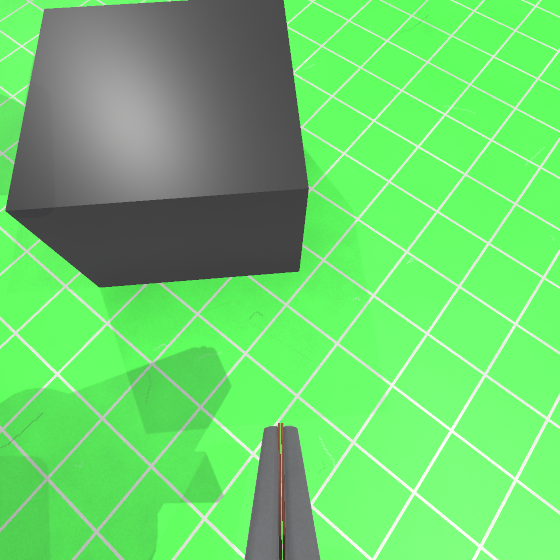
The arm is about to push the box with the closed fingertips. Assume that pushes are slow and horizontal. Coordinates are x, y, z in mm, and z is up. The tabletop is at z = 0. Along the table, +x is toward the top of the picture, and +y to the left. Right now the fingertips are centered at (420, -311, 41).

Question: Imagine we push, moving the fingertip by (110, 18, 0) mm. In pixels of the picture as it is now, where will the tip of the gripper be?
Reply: (236, 155)

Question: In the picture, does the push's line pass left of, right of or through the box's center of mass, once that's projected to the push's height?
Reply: Right of it

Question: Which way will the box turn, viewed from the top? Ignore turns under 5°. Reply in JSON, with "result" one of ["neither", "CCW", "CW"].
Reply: {"result": "CCW"}
